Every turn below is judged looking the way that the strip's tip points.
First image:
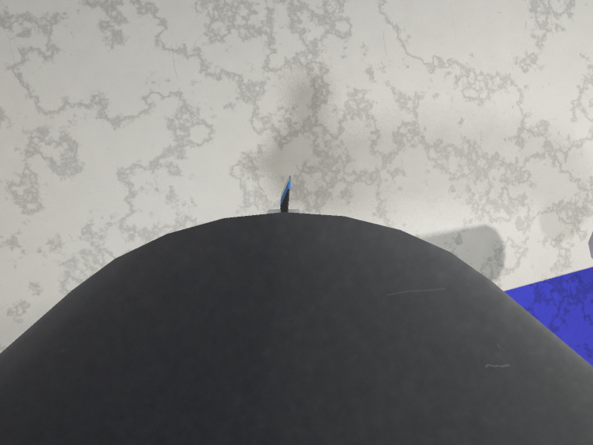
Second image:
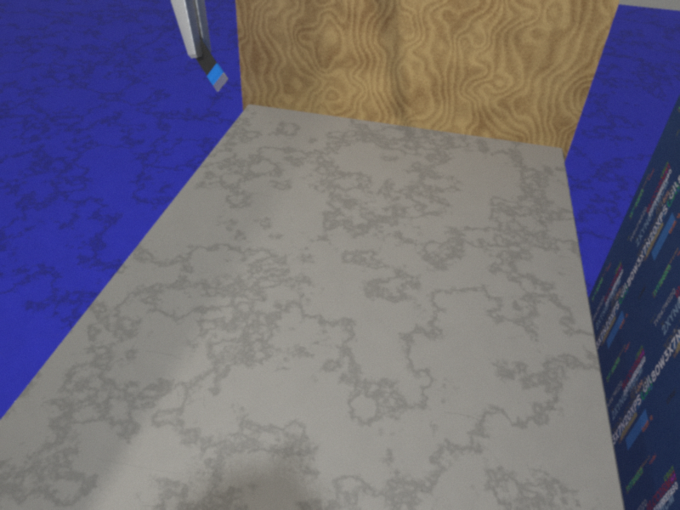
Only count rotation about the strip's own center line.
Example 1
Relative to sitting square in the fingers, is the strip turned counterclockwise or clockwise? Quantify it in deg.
clockwise, 19°
